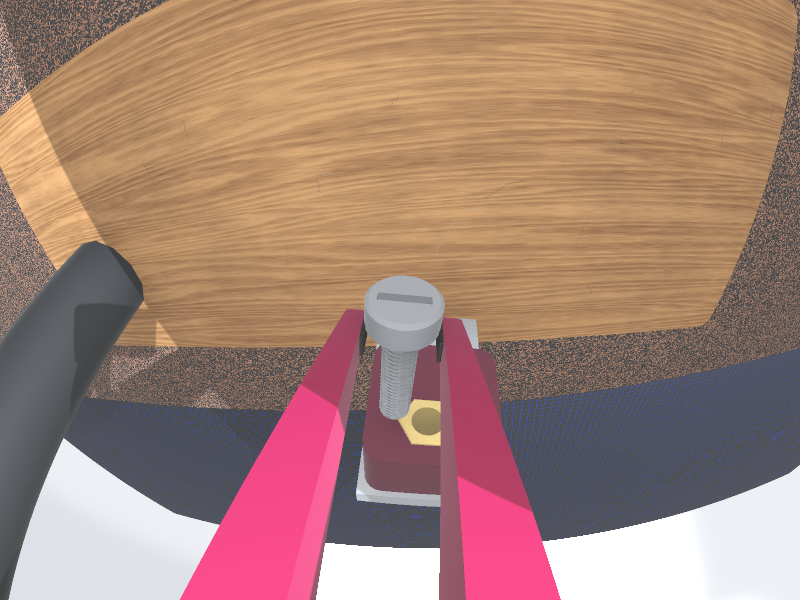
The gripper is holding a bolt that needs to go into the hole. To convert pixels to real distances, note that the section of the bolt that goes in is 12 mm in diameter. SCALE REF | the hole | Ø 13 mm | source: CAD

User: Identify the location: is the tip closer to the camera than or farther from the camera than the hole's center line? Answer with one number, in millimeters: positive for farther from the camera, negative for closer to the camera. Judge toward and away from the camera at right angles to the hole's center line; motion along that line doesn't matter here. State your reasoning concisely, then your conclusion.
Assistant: Tip at (394, 407), hole at (427, 421)
Gap along the axis ≈ 3.8 mm
Pushed straight in, it lands at (394, 412)
Its miss has a component of 3.5 px farther from the camera
Scale that way ≈ 2.15 px/mm
Offset = 3.5 / 2.15 = 1.6 mm
=> 1.6
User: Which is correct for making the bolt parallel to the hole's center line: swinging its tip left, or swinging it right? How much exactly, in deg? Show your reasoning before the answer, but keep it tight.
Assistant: Tip at (394, 407)
50 mm back along its center line: (403, 317)
If it were straight, that would be at (402, 318)
The difference has a component of 0.7 px right
At about 3.42 px/mm, that's 0.7 / 3.42 = 0.2 mm
Its back end leans asin(0.2 / 50) = 0° that way
=> 0°
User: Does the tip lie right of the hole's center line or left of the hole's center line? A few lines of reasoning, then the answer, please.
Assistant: Tip at (394, 407), hole at (427, 421)
Gap along the axis ≈ 3.8 mm
Pushed straight in, it lands at (394, 412)
Its miss has a component of 34.7 px left
Scale that way ≈ 2.52 px/mm
Offset = 34.7 / 2.52 = 13.8 mm
=> Left
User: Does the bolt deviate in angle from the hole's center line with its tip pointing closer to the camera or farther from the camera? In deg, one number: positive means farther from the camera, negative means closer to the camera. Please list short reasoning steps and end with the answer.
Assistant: If it were straight, the bolt would be seen about 31° from end-on
It's seen about 32° from end-on
Its back end leans 32 - 31 = 1° farther from the camera, so its tip points closer to the camera
=> -1
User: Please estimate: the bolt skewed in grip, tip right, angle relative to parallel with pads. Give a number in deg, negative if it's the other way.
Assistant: 0
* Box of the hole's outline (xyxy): [411, 407, 443, 435]
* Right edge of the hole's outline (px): (443, 423)
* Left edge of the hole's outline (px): (411, 418)
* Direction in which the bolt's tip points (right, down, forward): [-0.06, 0.74, 0.67]
